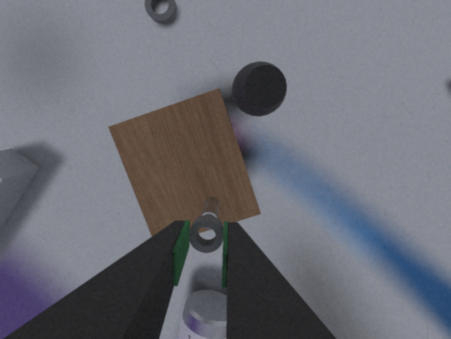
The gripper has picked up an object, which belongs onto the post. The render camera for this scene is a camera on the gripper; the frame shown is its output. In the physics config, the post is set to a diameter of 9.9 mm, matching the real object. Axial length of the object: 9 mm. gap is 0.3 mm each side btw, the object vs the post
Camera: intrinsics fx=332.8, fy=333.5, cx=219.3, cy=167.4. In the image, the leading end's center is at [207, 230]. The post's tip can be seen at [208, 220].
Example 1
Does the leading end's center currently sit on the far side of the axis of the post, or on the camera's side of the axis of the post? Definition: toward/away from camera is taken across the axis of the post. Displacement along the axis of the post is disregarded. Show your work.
Leading end at [207, 230], post at [208, 220]
Gap along the axis ≈ 8.1 mm
Pushed straight on, it lands at [208, 225]
Its miss has a component of 4.0 px away from the camera
Scale that way ≈ 1.68 px/mm
Offset = 4.0 / 1.68 = 2.4 mm
Final answer: far side
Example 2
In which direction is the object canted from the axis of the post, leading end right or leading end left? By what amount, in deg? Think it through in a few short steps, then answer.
Leading end at [207, 230]
10 mm back along its center line: [205, 237]
If it were straight, that would be at [206, 237]
The difference has a component of 1.0 px left
At about 1.96 px/mm, that's 1.0 / 1.96 = 0.5 mm
Its back end leans asin(0.5 / 10) = 3° that way, so its leading end points right
Final answer: 3° right
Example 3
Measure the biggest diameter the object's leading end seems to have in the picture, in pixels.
33
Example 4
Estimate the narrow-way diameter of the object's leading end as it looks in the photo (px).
31
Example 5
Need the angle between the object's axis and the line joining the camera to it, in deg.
23
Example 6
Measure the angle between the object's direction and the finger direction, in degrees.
4
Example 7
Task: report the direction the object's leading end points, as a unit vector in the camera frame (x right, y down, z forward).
[0.08, -0.19, 0.98]
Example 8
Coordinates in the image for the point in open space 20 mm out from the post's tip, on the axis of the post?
[206, 234]
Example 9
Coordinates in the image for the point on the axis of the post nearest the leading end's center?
[207, 226]
